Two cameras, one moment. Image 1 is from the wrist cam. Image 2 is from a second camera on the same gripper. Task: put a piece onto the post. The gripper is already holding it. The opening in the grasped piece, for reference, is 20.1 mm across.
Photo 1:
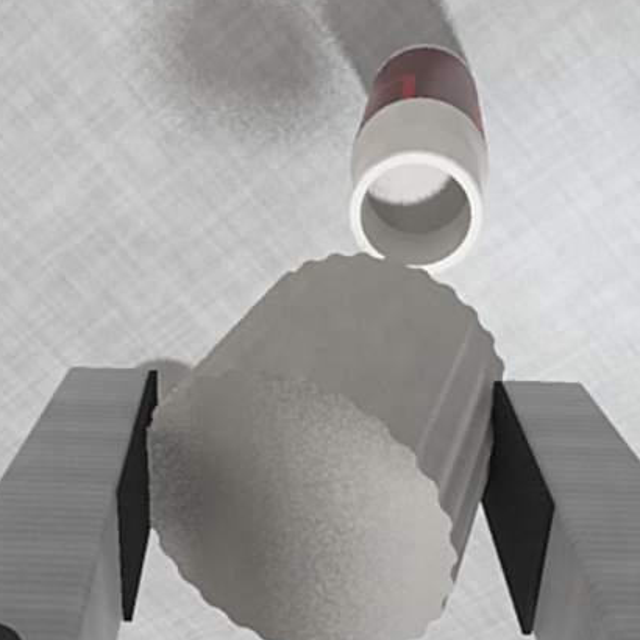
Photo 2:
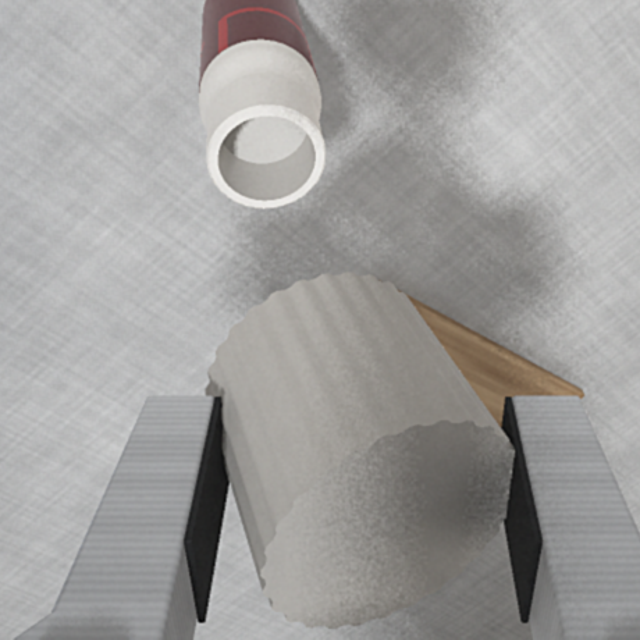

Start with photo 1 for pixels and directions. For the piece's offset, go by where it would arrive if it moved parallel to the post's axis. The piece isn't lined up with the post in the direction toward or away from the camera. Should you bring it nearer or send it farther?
Farther
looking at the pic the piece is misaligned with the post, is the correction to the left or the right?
to the right
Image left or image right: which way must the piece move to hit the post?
Image right
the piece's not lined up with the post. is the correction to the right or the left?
to the right
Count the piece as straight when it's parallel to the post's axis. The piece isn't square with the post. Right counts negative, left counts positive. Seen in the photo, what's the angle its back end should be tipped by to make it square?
-12.9°
